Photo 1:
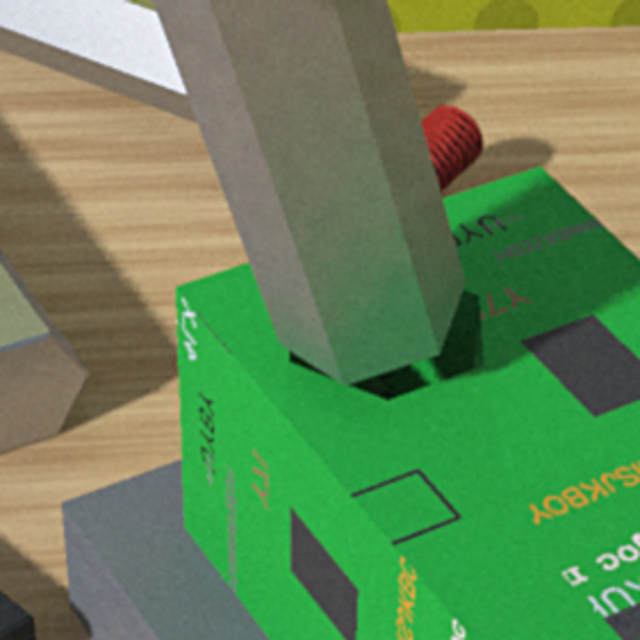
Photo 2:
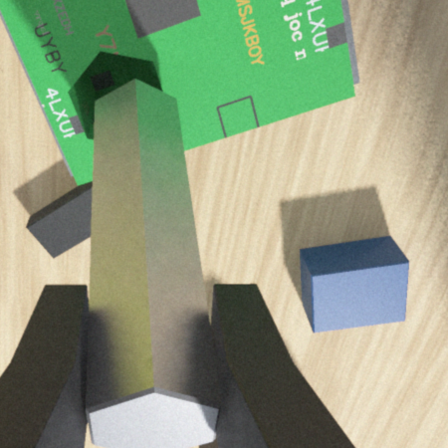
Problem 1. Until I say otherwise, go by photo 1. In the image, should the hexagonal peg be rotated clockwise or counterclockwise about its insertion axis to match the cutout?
counterclockwise
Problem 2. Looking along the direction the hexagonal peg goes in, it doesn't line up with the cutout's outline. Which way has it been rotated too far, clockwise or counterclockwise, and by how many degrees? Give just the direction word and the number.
clockwise 18
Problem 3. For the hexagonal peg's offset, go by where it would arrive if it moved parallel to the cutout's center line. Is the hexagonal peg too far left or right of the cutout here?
left
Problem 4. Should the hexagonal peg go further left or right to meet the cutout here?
right
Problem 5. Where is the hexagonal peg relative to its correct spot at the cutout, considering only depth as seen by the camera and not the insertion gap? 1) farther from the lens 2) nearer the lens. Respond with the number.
2
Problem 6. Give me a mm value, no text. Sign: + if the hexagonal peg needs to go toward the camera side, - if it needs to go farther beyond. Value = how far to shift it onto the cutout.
-5.2
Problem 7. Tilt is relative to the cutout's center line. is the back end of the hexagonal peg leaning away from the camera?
no
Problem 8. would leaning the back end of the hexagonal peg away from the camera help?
yes
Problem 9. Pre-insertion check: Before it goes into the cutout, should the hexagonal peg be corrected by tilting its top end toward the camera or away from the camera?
Its top end should be tilted 6° away from the camera.
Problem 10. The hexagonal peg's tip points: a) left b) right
b
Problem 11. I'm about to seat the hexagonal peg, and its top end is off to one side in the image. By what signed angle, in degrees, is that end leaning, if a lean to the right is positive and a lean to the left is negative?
-15°
